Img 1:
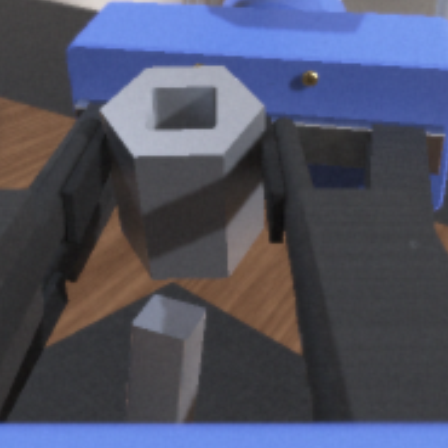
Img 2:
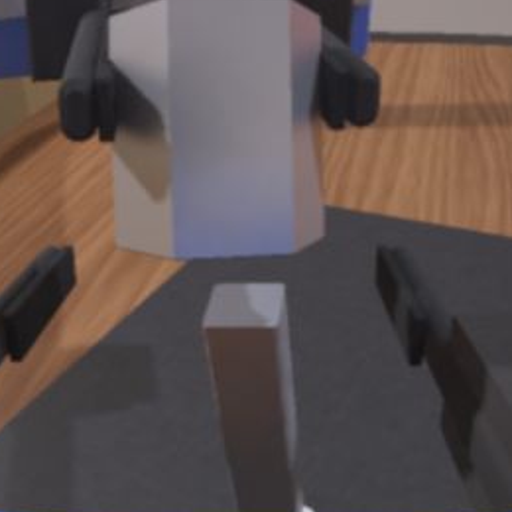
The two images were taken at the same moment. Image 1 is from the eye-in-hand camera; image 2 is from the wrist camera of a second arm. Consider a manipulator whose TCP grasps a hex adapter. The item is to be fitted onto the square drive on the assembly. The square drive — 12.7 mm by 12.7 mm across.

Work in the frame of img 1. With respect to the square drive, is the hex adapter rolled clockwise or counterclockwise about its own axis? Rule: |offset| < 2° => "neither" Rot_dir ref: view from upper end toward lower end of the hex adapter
counterclockwise

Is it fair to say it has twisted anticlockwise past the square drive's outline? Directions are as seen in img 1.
Yes

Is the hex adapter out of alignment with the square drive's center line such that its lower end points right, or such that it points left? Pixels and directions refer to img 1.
right

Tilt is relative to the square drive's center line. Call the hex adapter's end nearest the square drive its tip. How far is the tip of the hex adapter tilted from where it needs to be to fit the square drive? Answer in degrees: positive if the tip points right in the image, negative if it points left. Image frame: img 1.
+8°

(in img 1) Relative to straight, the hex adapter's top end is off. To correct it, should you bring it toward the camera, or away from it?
away

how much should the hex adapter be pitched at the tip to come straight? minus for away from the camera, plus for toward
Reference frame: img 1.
+20°

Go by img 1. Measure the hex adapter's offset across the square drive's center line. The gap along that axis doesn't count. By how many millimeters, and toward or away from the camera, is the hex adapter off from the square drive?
7.8 mm away from the camera.

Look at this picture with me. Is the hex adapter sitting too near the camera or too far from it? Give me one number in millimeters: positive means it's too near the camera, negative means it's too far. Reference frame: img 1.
-7.8 mm
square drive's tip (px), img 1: x=170, y=316
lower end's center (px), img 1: x=192, y=229
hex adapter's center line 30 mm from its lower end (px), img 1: x=183, y=122
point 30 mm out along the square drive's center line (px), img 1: x=182, y=188
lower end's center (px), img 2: x=221, y=243
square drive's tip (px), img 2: x=244, y=304
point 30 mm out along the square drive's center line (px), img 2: x=224, y=140
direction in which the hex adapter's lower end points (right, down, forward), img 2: [0.02, 0.99, 0.15]
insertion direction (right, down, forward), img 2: [0.09, 0.87, 0.49]
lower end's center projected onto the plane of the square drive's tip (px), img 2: x=234, y=334
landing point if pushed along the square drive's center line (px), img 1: x=185, y=297

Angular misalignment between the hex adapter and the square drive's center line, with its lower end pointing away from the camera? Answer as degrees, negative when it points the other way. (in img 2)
-21

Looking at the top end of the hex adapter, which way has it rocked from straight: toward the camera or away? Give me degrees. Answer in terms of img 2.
Away from the camera, 21°

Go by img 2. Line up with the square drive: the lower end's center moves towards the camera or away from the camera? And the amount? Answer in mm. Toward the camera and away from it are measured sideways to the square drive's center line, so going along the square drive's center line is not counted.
away, 8.0 mm

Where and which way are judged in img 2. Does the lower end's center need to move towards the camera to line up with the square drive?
no
